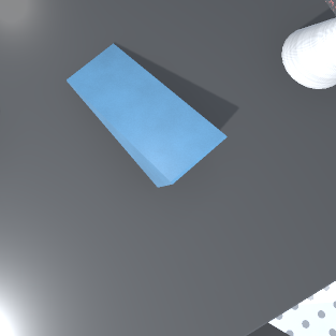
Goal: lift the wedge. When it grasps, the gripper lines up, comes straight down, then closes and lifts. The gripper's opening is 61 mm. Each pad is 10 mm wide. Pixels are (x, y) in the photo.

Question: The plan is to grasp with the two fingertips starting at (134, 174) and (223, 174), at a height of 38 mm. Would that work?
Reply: No.
